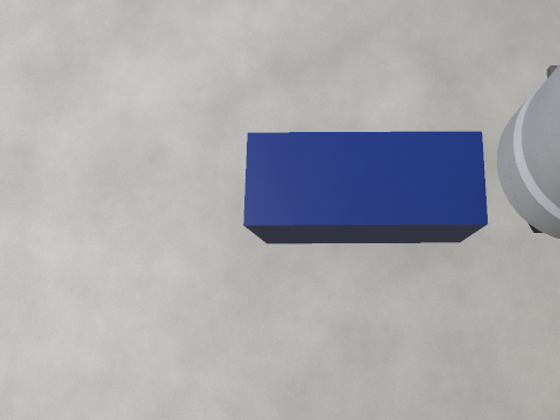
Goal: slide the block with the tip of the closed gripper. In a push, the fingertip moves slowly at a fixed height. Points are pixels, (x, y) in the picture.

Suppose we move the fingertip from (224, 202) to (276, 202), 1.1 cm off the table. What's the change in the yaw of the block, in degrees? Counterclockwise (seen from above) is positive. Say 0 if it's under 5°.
0
